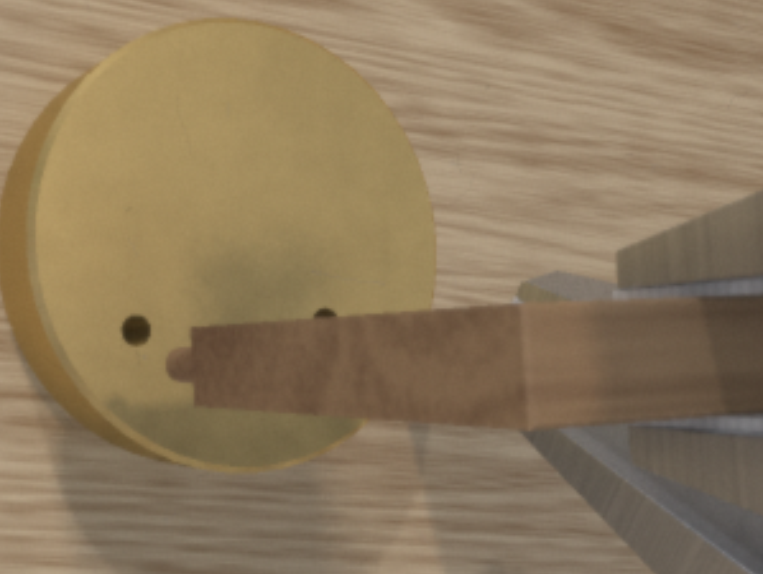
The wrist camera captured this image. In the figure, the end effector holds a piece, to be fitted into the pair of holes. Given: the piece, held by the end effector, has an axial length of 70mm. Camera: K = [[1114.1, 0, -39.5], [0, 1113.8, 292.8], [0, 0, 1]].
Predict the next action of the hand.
Move the piece 0.5 cm up in the image and 0.6 cm away from the camera. Then guide it straight in.
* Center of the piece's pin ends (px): (292, 359)
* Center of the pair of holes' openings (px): (233, 326)
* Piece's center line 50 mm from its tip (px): (569, 355)
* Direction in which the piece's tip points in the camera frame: [-0.27, 0.06, 0.96]
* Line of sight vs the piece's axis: 32°
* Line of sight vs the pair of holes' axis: 29°
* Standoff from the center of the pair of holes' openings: 2.7 cm
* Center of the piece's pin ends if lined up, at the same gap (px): (326, 320)
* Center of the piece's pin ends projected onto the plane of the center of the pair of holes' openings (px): (203, 360)
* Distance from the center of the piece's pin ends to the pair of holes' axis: 0.8 cm
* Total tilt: 0°
